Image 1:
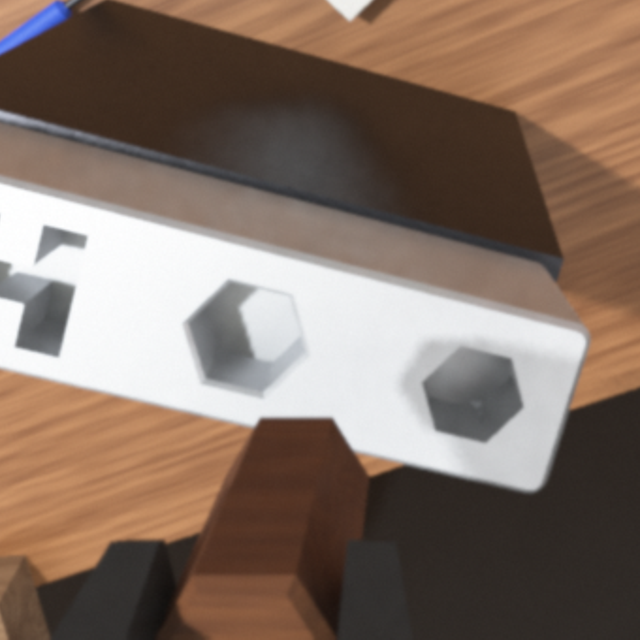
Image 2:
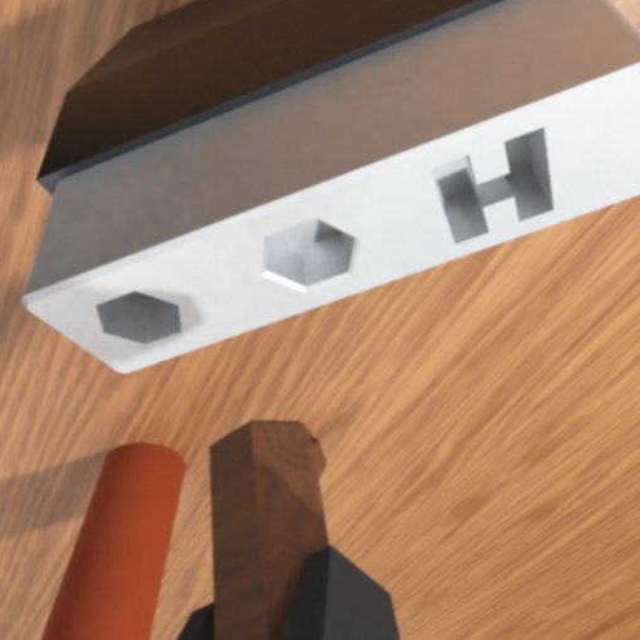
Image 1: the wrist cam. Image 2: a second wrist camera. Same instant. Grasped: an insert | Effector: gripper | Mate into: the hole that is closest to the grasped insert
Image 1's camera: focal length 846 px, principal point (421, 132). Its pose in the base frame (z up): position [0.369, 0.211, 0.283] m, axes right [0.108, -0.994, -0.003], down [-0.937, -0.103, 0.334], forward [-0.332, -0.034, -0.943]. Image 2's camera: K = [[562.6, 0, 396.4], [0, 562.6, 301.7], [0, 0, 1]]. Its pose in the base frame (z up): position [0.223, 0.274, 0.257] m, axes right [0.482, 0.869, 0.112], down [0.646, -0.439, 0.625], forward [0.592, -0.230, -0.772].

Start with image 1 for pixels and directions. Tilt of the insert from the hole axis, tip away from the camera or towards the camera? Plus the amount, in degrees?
away, 0.2°
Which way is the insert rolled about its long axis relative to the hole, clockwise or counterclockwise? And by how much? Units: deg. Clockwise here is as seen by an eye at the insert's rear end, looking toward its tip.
counterclockwise, 15.7°
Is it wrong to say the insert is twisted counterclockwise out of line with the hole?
No
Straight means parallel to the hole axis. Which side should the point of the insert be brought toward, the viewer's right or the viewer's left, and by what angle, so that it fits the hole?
The viewer's left, 3.4°
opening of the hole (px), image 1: (246, 339)
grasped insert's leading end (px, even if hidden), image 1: (298, 471)
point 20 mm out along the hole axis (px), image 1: (227, 387)
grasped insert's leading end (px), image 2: (263, 440)
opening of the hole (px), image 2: (310, 257)
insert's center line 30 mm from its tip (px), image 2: (281, 625)
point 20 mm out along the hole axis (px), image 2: (319, 329)
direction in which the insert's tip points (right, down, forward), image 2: [-0.24, -0.74, 0.63]
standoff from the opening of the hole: 39.7 mm
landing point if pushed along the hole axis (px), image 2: (257, 278)
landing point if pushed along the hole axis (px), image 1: (318, 354)
